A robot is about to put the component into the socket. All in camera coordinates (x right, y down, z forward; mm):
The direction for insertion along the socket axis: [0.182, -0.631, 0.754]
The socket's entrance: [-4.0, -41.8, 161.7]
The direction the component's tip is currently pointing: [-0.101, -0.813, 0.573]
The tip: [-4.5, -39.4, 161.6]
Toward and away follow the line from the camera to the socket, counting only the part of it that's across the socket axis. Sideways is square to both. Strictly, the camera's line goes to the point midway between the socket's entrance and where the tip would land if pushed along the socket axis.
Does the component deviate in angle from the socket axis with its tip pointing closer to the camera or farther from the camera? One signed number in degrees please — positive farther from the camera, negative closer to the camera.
-8
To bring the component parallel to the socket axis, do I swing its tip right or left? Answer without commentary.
right
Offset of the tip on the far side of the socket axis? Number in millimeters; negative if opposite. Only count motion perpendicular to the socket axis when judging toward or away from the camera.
1.7
